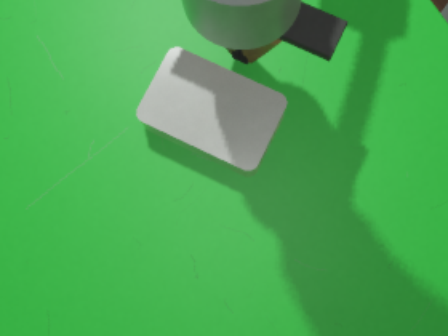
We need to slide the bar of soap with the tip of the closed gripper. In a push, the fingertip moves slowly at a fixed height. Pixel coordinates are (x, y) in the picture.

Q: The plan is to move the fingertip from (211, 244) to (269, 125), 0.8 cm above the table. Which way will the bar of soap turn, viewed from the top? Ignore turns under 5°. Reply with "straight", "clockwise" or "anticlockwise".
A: anticlockwise
